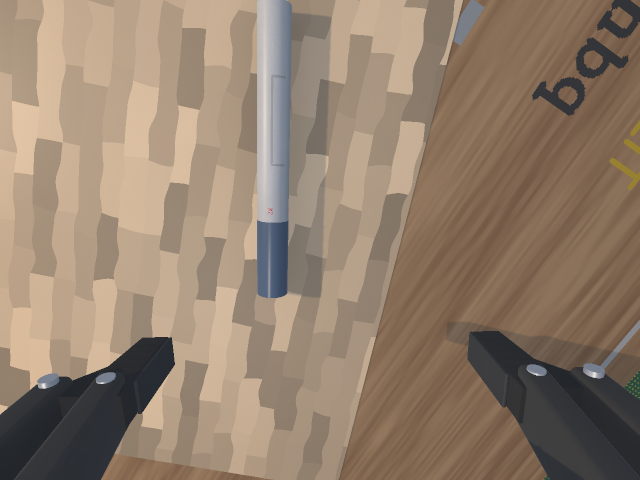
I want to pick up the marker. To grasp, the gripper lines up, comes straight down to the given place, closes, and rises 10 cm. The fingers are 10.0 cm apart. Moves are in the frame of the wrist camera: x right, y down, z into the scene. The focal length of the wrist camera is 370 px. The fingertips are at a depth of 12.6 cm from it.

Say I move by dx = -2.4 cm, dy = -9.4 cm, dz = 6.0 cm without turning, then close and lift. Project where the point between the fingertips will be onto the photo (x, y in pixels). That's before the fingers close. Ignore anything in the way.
(273, 125)

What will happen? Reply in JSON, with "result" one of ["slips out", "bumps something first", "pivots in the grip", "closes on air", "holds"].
{"result": "holds"}
